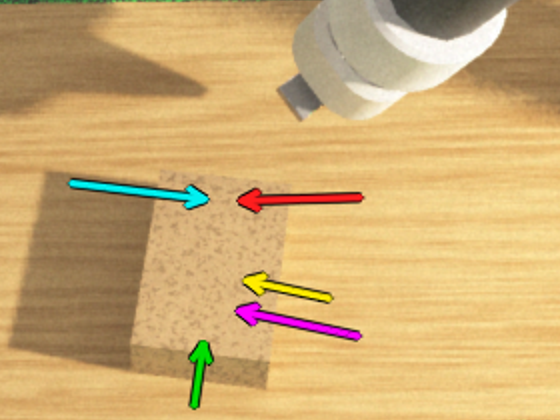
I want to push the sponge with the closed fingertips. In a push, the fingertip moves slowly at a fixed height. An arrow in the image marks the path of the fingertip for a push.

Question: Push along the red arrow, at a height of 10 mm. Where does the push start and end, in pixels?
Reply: From (359, 197) to (241, 200)

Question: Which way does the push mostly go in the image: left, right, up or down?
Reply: left

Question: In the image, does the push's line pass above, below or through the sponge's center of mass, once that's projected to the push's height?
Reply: Above it

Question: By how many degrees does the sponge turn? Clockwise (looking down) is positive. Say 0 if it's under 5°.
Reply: -20
